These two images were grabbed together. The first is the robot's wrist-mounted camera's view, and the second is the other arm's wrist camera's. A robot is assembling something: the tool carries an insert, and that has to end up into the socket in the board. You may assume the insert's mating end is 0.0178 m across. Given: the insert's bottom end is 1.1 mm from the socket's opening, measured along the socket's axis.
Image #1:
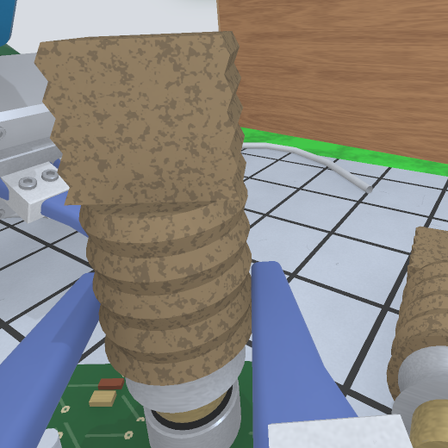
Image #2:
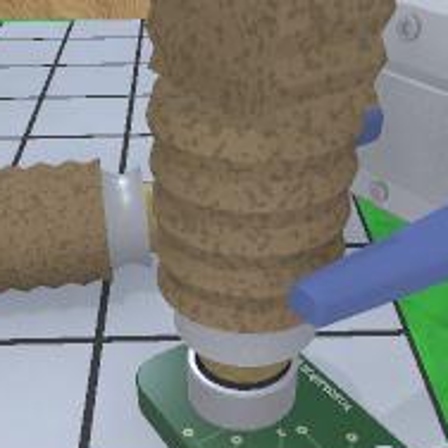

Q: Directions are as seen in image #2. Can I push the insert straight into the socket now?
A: Yes. It's lined up and straight, so push it straight in.
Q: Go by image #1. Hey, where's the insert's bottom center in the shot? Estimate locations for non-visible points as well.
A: (190, 386)
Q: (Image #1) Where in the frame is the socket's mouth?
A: (191, 389)
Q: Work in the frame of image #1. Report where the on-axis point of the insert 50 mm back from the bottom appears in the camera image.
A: (165, 183)
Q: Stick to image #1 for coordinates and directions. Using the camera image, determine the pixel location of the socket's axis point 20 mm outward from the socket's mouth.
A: (182, 317)
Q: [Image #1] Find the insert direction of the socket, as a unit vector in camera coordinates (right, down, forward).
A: [0.04, 0.96, 0.29]
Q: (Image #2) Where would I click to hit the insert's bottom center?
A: (244, 350)
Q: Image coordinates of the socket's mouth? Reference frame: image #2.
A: (242, 354)
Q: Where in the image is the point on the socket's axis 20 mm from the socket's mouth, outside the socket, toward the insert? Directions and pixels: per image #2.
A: (246, 269)
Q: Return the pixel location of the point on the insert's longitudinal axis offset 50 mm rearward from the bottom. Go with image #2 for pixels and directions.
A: (255, 89)
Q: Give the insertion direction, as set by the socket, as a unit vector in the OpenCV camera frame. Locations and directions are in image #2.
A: [0.01, 0.76, 0.66]
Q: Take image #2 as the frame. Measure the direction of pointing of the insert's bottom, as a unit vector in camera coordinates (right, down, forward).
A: [0.01, 0.76, 0.65]
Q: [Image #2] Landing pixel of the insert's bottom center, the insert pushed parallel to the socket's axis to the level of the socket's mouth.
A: (243, 354)
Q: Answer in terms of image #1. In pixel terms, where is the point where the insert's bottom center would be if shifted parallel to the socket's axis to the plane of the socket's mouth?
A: (191, 390)
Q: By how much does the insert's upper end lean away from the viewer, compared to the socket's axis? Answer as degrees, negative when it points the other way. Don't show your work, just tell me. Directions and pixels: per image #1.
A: -0.1
